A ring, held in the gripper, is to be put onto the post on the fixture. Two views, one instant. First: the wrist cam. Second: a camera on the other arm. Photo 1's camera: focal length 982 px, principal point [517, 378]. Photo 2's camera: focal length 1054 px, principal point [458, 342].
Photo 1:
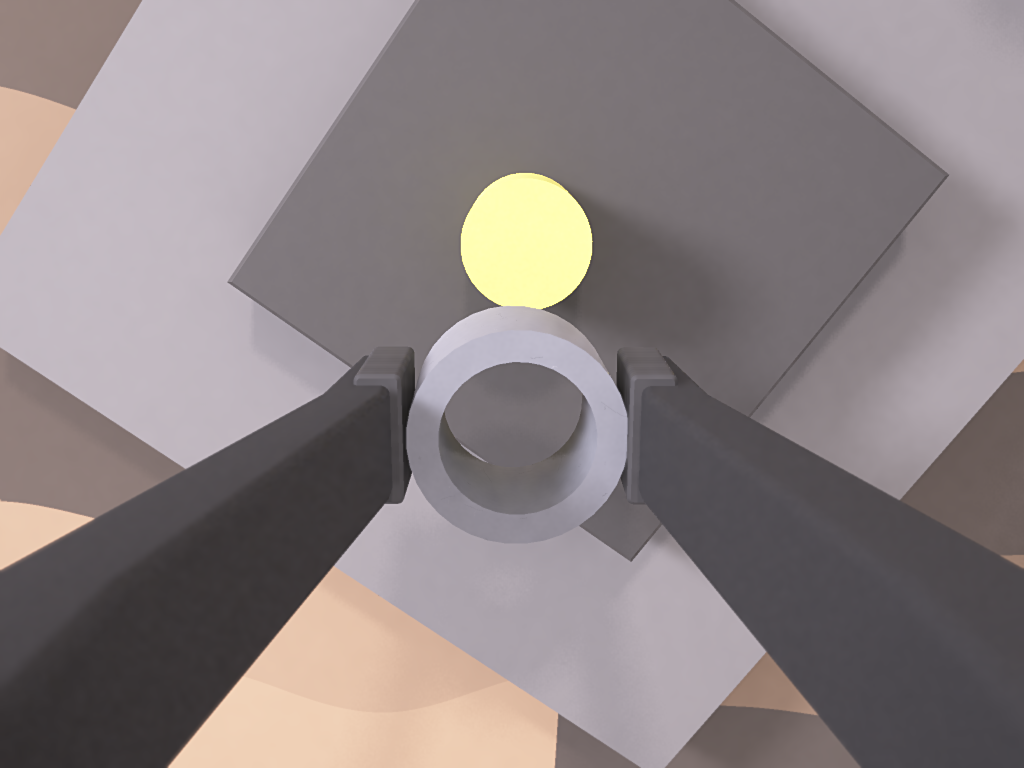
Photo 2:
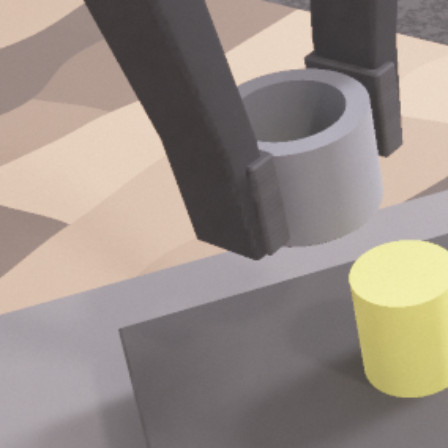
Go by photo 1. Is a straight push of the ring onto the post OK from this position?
Not yet. Tilt the ring's tail end 2.1° left, pivoting on its leading end. Shift the ring 2.2 mm right and 24.4 mm up in the image. Then push it straight on.
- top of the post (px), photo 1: [526, 245]
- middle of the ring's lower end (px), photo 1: [512, 401]
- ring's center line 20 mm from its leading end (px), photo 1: [517, 436]
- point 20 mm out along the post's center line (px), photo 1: [527, 260]
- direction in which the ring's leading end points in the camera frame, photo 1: [-0.04, -0.23, 0.97]
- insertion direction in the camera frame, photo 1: [0.00, -0.24, 0.97]
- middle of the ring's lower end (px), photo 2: [307, 200]
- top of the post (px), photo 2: [403, 272]
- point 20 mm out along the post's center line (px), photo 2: [392, 188]
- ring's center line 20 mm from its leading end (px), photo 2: [289, 116]
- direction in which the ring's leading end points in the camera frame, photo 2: [0.08, 0.72, 0.69]
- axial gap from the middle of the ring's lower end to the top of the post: 8.7 mm
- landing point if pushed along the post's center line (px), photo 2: [314, 234]
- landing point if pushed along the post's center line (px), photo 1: [513, 387]
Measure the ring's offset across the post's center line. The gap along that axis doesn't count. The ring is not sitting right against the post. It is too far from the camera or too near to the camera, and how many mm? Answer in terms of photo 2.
Too far from the camera, by 17.8 mm.
